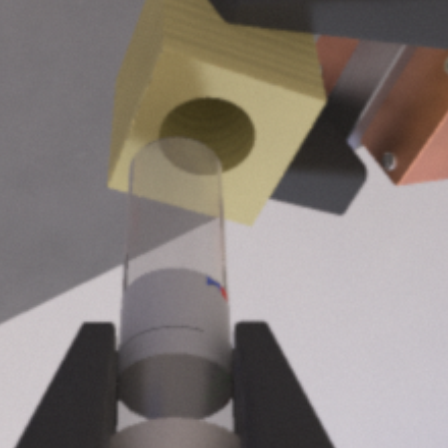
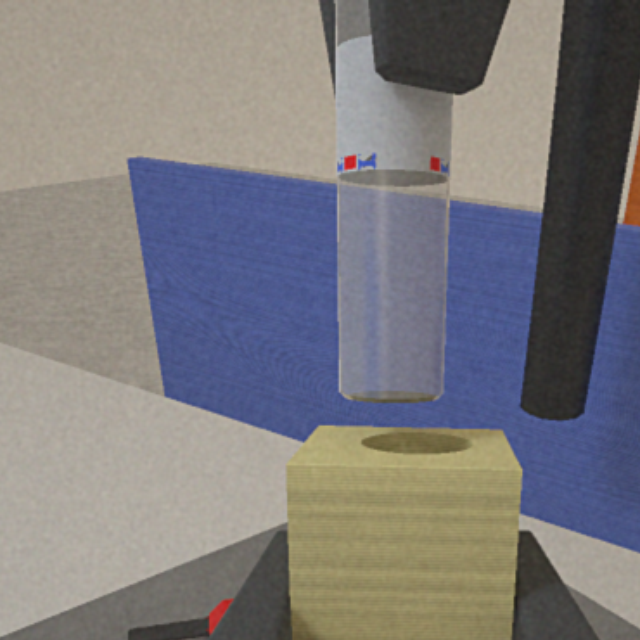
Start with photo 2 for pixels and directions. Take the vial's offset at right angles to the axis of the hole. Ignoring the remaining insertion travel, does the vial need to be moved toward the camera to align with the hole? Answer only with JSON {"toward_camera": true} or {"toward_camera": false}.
{"toward_camera": true}

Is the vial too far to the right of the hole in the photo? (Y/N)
N

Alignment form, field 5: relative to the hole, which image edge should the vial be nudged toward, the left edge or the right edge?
Right edge
